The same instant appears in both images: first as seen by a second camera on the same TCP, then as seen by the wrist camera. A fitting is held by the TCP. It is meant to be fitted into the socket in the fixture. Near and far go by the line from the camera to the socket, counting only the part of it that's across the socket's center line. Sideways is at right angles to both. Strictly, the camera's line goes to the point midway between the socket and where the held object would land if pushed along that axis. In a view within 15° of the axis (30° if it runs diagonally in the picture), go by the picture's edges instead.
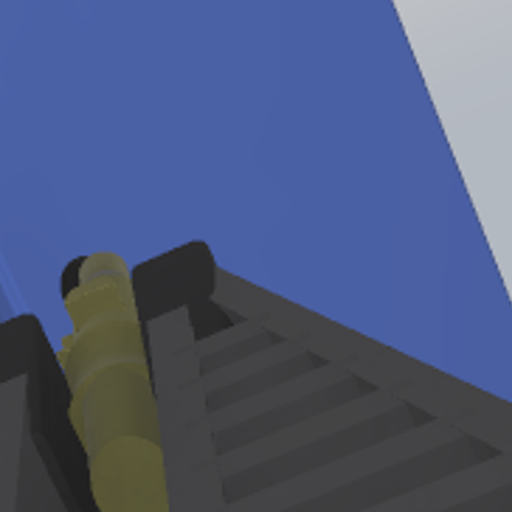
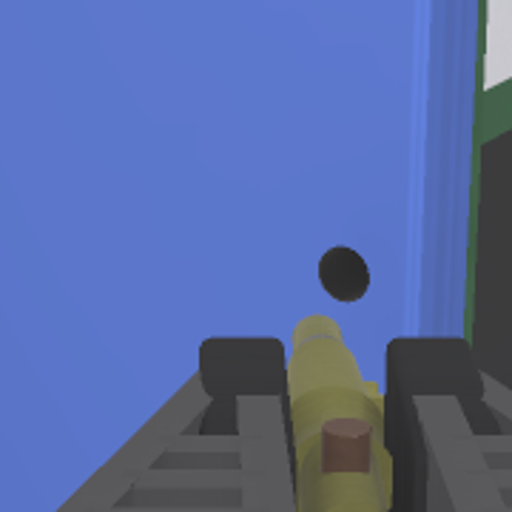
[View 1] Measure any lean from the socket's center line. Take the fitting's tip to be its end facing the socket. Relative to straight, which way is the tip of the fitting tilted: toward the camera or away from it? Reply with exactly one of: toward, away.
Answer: away
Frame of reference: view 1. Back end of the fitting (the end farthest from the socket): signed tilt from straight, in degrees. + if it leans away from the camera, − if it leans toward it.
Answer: -26°
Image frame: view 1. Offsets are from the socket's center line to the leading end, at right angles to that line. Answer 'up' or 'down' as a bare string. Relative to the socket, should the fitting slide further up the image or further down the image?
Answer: down
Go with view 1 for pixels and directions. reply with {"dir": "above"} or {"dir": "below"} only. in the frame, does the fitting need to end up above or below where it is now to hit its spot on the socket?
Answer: {"dir": "below"}
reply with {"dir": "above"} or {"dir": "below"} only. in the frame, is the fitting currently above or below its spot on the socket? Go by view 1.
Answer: {"dir": "above"}
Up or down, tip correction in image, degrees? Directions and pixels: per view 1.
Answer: Down 18°
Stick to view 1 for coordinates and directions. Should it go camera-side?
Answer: No.
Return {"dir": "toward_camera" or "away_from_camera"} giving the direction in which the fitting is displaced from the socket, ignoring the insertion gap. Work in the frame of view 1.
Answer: {"dir": "toward_camera"}
